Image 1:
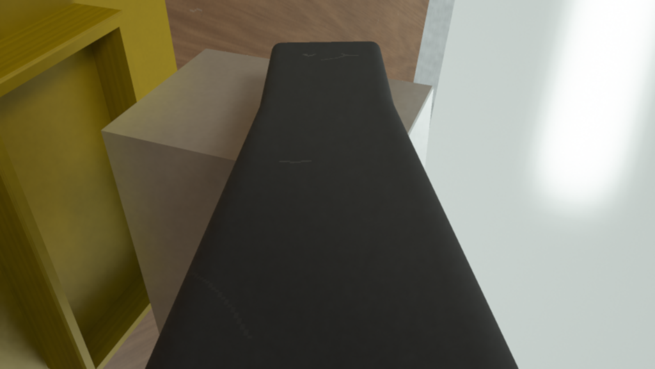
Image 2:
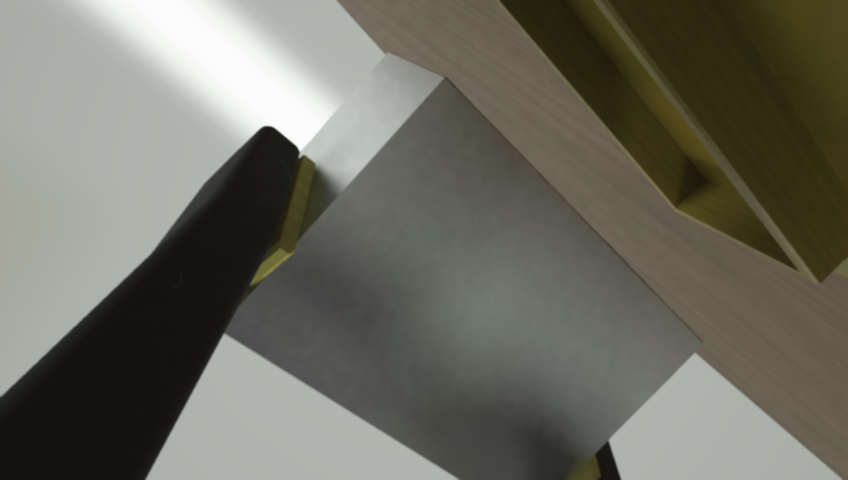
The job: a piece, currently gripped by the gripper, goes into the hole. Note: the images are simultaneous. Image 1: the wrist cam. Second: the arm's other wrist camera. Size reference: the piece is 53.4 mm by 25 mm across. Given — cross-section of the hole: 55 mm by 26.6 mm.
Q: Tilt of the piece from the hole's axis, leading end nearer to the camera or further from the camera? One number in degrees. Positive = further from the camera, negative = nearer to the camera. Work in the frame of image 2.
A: 0.0
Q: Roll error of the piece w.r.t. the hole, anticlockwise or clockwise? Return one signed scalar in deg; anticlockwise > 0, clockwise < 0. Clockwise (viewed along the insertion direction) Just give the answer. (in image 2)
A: 0.2
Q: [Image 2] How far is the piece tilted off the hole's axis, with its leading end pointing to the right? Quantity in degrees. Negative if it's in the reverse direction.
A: 0.0
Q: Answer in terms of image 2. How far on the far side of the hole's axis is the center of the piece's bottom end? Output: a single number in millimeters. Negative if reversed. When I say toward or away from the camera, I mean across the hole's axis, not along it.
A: 0
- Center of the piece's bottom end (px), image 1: (188, 229)
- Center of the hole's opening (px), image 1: (106, 209)
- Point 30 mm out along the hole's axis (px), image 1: (264, 252)
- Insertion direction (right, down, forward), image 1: [-0.93, -0.21, 0.29]
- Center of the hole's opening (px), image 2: (634, 117)
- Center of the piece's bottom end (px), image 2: (548, 198)
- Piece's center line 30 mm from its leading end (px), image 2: (400, 355)
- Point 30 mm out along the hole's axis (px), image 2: (480, 281)
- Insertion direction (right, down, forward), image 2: [0.67, -0.73, -0.09]
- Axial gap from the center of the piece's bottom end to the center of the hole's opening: 15 mm
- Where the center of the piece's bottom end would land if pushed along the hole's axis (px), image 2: (627, 113)
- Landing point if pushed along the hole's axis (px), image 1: (111, 208)
